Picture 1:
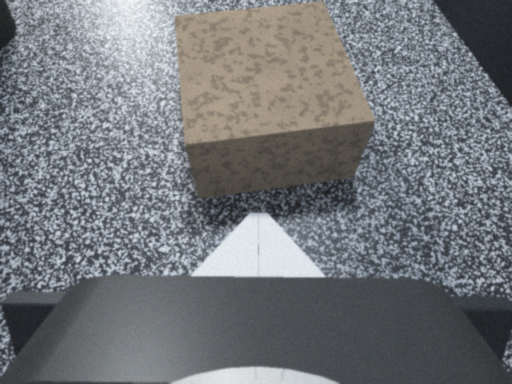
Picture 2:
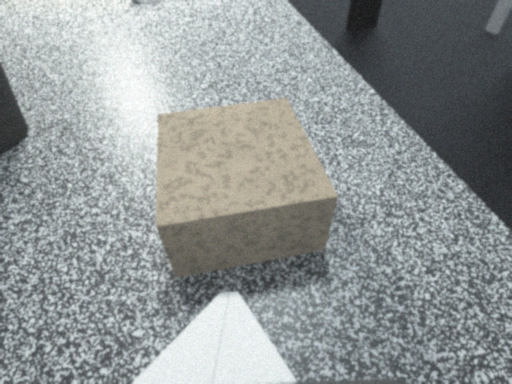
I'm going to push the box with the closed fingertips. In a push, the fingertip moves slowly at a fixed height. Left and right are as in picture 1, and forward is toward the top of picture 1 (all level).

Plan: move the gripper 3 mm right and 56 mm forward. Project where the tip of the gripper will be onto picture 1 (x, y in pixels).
(263, 125)

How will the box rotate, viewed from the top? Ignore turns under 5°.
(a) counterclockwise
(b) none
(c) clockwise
b
